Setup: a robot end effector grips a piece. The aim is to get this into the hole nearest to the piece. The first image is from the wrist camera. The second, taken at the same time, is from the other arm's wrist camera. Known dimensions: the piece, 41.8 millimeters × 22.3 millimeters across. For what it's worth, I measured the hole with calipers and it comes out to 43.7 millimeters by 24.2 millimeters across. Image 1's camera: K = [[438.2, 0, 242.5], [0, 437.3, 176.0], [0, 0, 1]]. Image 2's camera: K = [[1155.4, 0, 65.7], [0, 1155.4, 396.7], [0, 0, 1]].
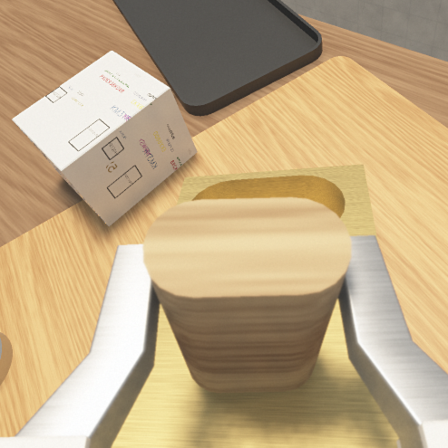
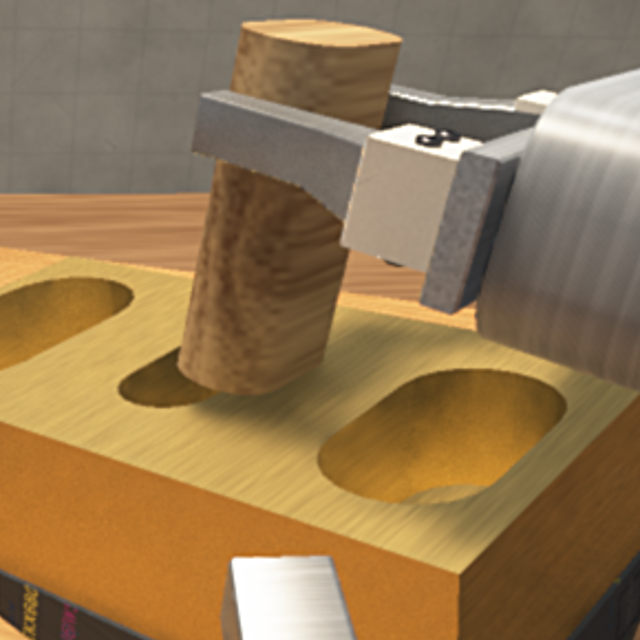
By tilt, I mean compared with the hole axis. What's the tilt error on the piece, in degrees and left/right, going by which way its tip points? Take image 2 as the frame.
14° left

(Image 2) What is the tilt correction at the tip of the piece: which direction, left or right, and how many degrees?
Right, 14°

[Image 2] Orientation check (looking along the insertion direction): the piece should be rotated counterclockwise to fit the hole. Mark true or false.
False

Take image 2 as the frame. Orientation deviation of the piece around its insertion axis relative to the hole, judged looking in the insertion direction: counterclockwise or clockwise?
counterclockwise

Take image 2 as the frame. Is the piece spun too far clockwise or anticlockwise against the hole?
anticlockwise

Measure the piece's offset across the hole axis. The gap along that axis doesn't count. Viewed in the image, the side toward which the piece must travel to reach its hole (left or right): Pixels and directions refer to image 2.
Left

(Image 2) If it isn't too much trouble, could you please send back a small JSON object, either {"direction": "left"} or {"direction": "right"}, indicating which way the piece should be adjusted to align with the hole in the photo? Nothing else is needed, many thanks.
{"direction": "left"}

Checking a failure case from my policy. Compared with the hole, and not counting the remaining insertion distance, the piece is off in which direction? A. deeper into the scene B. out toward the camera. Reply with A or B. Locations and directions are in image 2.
B
